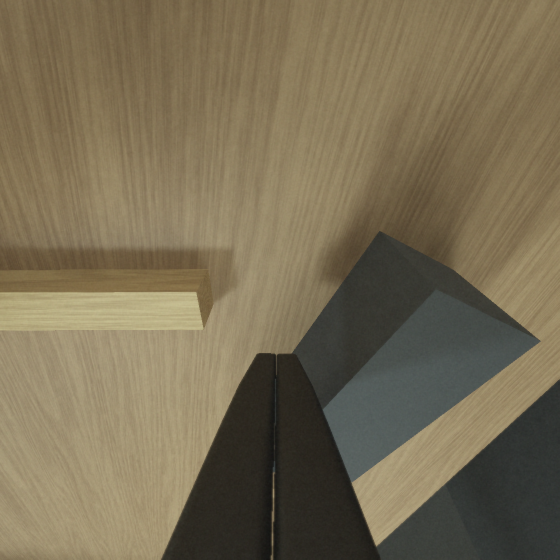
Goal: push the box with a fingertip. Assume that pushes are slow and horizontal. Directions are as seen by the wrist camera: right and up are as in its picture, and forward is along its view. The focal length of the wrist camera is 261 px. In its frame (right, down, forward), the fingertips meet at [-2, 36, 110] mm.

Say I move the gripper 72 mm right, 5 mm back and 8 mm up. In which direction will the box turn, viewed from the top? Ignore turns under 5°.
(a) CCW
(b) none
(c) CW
c

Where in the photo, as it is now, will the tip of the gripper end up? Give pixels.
[454, 348]

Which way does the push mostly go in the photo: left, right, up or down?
right

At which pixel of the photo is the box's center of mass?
[359, 369]

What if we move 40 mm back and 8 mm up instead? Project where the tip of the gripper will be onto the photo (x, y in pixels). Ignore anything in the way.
[274, 382]

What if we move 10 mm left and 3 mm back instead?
[252, 366]
